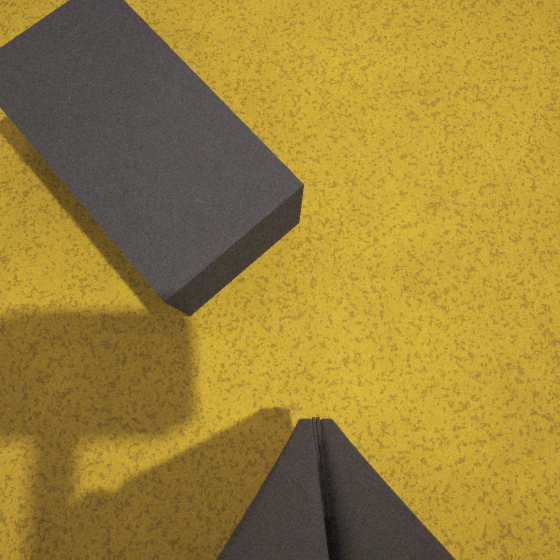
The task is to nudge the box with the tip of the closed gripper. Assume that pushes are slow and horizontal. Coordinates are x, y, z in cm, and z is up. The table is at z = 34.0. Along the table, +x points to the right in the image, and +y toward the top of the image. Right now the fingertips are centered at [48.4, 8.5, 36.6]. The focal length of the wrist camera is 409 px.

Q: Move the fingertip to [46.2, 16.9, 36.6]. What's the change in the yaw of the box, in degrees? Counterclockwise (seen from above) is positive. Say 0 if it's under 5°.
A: 16

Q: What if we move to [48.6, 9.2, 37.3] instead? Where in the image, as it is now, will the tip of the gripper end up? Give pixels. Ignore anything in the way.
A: [321, 413]

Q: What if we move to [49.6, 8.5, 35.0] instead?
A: [346, 427]

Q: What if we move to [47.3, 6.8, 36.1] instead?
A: [276, 493]

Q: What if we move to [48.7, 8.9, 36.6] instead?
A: [324, 420]

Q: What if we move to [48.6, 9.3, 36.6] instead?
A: [321, 407]
